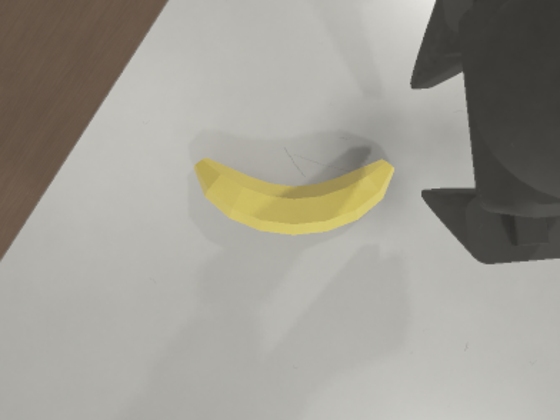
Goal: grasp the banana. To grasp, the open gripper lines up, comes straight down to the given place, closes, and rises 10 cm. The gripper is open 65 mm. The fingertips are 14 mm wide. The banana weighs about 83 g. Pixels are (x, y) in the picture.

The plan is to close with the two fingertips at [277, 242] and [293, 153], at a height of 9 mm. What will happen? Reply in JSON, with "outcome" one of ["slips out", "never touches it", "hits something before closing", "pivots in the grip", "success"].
{"outcome": "success"}
